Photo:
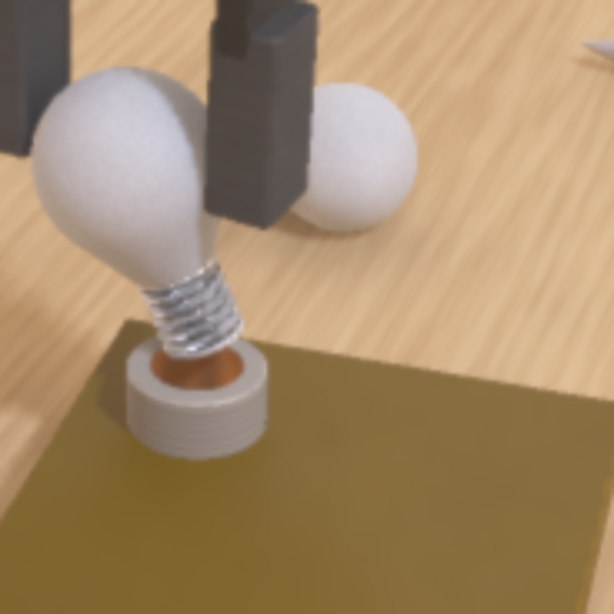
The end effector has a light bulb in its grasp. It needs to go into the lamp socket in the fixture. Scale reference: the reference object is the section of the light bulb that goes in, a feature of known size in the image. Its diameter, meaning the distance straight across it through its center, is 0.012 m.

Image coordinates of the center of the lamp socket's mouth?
[197, 365]

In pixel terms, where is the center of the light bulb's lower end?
[206, 339]

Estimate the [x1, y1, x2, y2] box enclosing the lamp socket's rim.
[149, 339, 244, 391]

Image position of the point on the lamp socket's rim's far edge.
[197, 339]

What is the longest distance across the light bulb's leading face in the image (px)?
82 px

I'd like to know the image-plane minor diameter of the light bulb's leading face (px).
32 px

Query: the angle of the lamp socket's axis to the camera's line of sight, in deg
57°

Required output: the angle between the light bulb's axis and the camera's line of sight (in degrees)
67°

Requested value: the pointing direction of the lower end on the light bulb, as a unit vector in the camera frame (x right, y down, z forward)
[0.29, 0.81, 0.51]

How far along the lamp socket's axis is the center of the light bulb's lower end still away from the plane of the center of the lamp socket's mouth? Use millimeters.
2.3 mm

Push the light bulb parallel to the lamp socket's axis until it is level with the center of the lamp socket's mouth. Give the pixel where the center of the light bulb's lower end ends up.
[206, 353]

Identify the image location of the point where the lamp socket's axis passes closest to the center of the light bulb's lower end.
[197, 351]

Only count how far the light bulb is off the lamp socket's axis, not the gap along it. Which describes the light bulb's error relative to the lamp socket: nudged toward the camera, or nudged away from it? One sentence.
It's nudged away from the camera.

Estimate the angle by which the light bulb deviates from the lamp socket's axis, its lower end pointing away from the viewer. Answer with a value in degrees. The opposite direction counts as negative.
-8

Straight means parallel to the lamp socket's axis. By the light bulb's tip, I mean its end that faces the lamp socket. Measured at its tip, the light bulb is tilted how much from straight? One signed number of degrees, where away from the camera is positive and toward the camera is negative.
-8°

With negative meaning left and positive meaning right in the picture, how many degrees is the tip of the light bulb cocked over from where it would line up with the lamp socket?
22°

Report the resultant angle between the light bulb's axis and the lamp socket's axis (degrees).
23°
